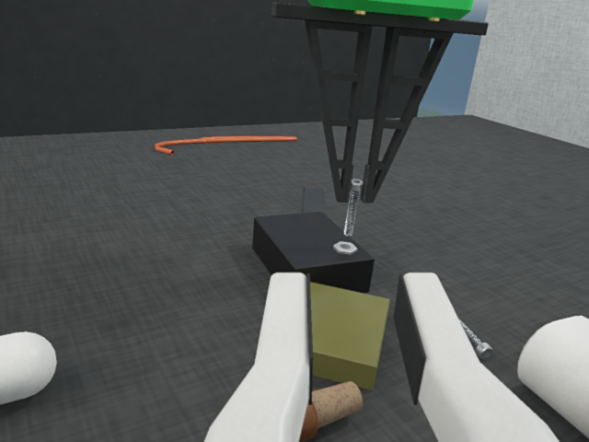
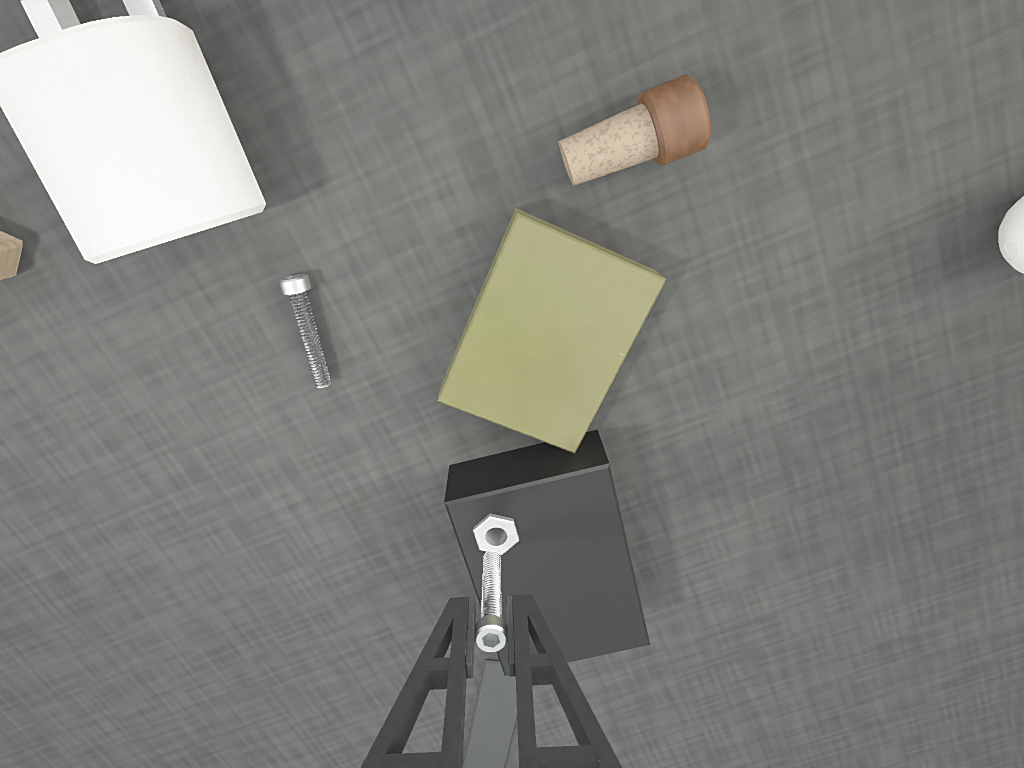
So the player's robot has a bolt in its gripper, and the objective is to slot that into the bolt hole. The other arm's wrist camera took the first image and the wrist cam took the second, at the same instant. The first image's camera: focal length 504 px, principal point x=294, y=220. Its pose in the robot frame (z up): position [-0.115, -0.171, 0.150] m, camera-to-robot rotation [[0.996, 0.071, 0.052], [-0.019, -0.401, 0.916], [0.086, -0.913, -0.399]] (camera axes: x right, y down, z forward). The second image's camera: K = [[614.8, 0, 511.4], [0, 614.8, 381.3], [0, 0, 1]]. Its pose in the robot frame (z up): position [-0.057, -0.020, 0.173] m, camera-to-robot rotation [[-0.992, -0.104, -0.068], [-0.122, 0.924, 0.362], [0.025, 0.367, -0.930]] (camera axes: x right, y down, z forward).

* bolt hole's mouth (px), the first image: x=345, y=246
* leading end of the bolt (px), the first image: x=348, y=234
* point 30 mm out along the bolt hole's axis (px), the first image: x=352, y=197
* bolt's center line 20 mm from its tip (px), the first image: x=353, y=202
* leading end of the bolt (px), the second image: x=492, y=557
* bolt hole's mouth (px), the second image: x=496, y=536
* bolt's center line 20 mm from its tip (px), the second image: x=491, y=604
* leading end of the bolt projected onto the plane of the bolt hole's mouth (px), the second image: x=492, y=542
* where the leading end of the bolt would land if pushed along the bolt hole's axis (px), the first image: x=346, y=244
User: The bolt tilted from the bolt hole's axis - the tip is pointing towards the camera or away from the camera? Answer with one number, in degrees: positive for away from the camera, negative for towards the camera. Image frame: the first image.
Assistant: 3
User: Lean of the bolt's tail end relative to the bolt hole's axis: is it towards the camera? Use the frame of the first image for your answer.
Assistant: yes
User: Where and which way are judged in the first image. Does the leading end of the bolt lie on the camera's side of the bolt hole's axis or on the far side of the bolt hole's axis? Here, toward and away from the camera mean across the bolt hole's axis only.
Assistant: far side
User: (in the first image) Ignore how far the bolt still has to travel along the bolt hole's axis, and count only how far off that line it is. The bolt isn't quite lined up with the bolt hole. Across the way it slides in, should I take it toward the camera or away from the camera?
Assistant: toward
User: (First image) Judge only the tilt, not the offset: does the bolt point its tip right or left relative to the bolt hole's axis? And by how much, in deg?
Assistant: 1° left
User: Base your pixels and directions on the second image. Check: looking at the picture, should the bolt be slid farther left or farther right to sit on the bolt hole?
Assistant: Farther right
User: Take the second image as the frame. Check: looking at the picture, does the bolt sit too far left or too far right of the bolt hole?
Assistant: Too far left
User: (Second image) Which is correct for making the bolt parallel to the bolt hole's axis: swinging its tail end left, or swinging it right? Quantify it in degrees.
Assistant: 0°
